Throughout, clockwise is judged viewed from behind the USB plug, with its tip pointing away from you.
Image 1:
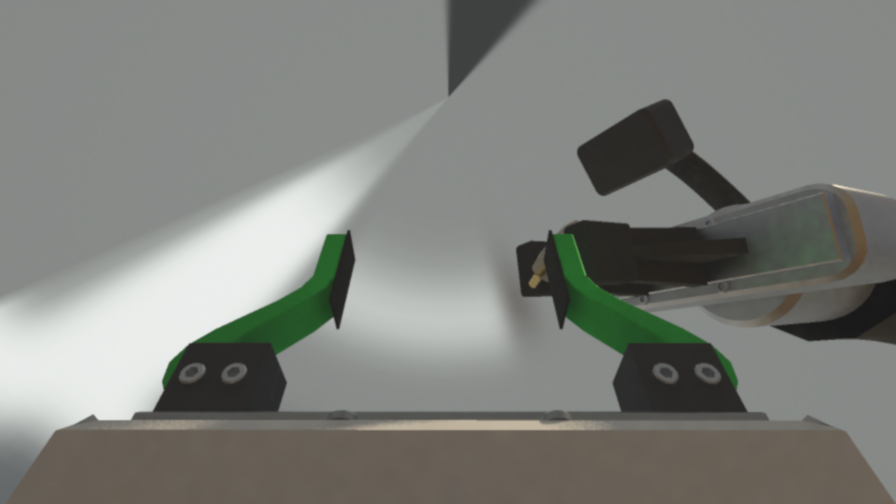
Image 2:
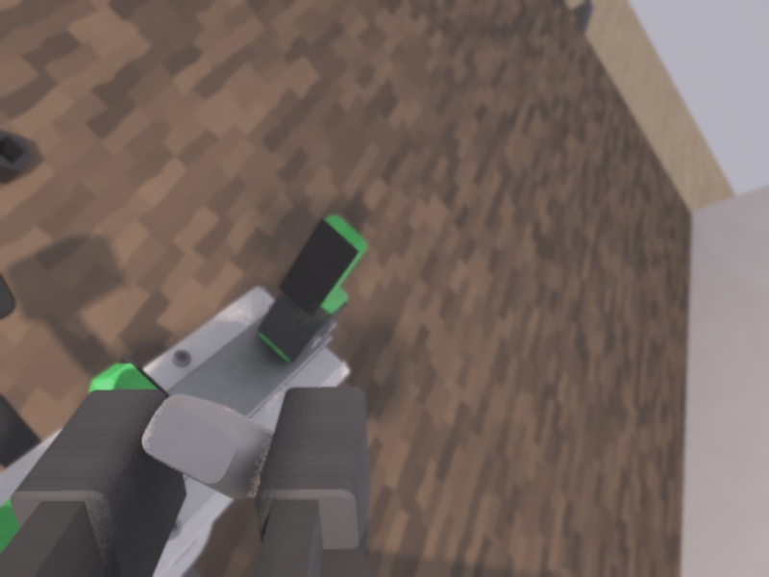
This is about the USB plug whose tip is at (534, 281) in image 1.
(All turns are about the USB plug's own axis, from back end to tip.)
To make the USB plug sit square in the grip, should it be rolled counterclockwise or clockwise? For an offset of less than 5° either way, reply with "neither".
counterclockwise

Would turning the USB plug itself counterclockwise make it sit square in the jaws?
yes

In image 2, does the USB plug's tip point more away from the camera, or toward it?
away
